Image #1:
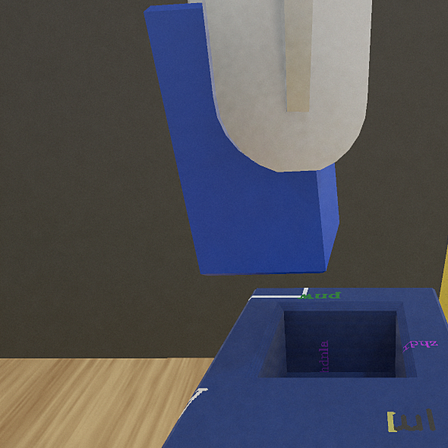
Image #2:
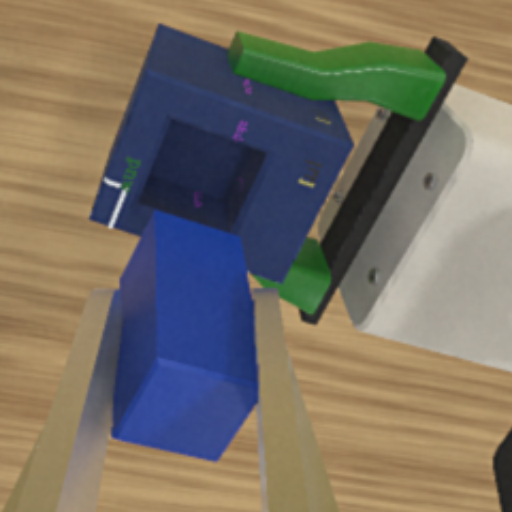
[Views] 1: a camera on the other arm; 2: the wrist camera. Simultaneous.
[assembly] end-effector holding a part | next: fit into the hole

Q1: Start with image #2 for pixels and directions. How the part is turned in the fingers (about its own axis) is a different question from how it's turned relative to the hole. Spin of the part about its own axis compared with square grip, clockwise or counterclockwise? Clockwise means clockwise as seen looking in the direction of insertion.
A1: clockwise
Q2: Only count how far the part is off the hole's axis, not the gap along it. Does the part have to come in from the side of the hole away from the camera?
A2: Yes
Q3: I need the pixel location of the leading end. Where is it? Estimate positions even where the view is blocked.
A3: [179, 255]
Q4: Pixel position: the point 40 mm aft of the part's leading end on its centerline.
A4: [188, 404]
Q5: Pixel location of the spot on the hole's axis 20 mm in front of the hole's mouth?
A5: [199, 225]
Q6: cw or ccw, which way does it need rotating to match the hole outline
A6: ccw
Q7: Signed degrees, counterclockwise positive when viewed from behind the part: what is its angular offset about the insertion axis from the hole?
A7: -3.1
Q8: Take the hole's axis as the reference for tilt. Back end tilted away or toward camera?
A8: away
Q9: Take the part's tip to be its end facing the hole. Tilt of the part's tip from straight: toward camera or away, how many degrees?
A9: Toward, 4.8°
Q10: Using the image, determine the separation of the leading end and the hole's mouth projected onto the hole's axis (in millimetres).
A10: 17.7 mm
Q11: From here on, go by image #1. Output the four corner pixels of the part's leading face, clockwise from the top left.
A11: [243, 230], [335, 227], [322, 273], [207, 275]
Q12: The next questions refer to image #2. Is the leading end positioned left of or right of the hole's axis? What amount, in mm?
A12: left, 4.4 mm
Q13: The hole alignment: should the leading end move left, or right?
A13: right
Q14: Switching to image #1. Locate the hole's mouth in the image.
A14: [336, 333]
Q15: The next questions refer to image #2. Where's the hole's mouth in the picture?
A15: [201, 181]
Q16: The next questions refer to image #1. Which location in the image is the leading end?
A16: [278, 249]
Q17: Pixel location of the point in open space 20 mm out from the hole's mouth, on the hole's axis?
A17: [334, 239]
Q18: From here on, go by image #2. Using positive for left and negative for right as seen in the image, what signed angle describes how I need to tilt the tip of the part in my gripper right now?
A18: -5.4°
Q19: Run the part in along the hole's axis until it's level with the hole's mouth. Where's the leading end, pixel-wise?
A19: [182, 214]
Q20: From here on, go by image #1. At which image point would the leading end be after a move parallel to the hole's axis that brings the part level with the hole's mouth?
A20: [282, 331]
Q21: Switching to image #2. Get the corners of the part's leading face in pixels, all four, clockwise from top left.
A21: [156, 211], [235, 236], [200, 297], [123, 275]
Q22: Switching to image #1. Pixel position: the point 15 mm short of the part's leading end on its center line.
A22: [267, 174]
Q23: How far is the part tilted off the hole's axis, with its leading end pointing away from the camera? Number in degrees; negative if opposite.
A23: 6.2
